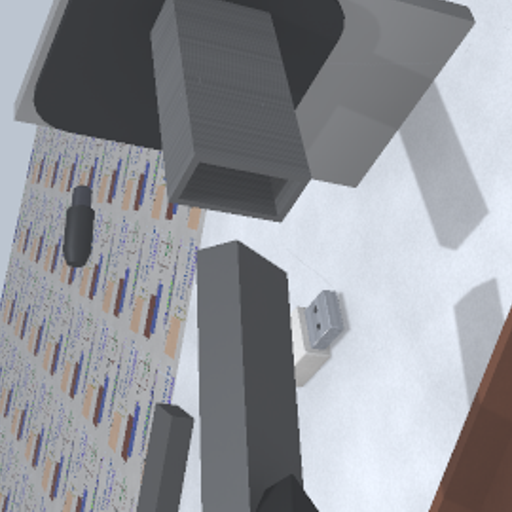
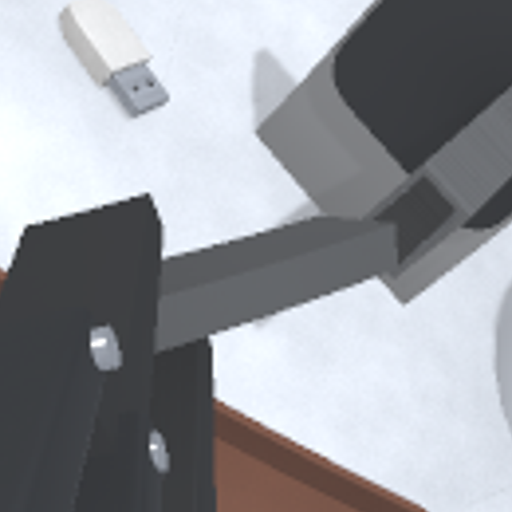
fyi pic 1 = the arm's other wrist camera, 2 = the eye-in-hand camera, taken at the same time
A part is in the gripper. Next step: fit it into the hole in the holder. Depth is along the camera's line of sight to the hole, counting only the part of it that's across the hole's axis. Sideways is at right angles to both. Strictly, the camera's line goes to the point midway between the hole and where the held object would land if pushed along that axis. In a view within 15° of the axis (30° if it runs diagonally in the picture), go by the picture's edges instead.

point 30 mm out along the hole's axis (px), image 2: (326, 294)
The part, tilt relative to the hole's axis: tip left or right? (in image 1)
right
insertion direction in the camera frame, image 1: [-0.12, -0.66, 0.74]
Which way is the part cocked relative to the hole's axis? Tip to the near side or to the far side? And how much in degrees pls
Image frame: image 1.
near side, 14 degrees
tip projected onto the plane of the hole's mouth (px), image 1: (233, 203)
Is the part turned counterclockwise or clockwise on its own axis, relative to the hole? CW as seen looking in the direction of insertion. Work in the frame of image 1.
clockwise
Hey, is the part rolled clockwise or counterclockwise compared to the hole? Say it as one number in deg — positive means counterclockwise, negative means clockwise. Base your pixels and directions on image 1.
-36
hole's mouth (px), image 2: (408, 223)
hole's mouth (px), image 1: (239, 190)
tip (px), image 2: (357, 241)
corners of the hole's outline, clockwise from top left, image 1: (199, 162), (301, 182), (277, 216), (178, 198)
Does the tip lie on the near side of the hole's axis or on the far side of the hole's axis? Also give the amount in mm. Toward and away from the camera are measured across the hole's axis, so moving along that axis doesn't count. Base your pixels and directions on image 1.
far side, 3.6 mm
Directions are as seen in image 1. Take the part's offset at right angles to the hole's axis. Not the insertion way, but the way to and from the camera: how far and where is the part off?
3.6 mm too far from the camera
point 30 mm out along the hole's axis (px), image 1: (262, 320)
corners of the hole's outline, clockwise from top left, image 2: (359, 230), (424, 174), (460, 215), (393, 270)
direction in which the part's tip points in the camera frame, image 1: [-0.03, -0.83, 0.56]
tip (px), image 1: (242, 262)
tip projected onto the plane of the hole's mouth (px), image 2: (394, 209)
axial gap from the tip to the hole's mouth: 14.4 mm
